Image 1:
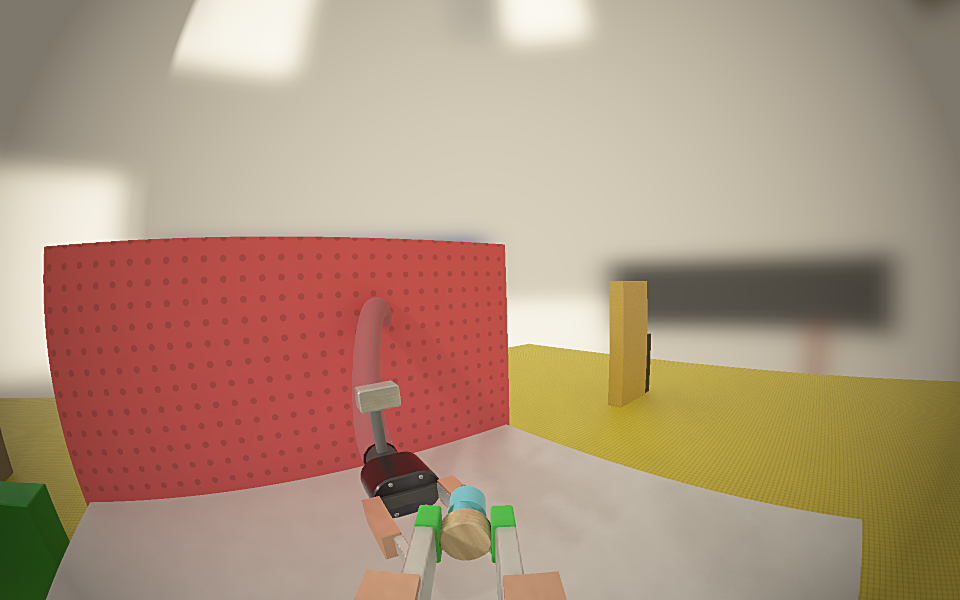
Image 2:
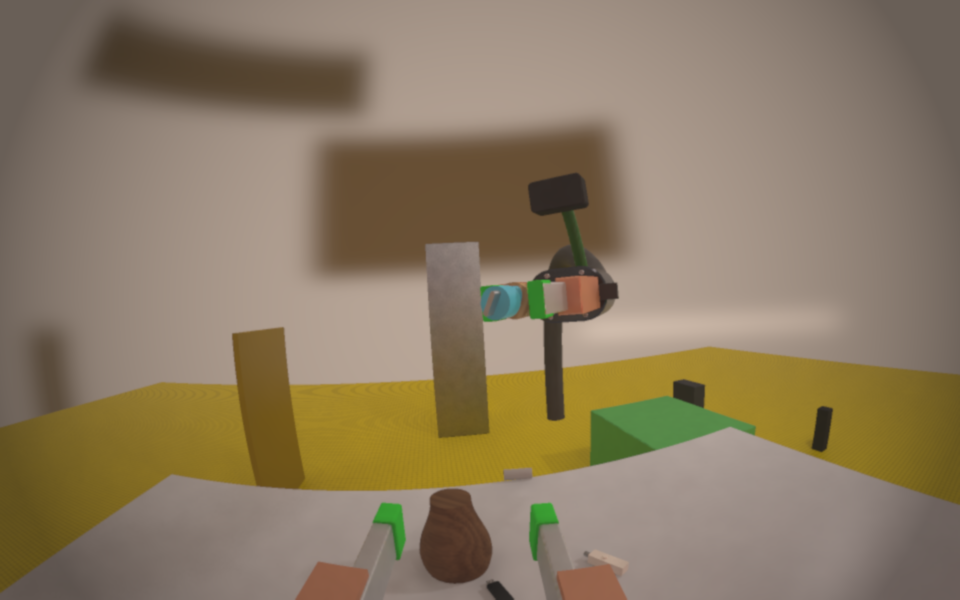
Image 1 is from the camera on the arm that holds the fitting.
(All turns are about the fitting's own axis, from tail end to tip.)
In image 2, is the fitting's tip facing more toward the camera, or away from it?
toward
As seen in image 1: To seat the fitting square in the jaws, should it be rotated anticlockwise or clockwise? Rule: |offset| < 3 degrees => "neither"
clockwise
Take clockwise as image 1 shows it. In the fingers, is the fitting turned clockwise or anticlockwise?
anticlockwise
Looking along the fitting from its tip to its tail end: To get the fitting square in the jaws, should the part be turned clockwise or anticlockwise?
anticlockwise
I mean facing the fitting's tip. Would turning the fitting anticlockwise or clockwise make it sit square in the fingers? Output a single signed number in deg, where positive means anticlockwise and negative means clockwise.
28
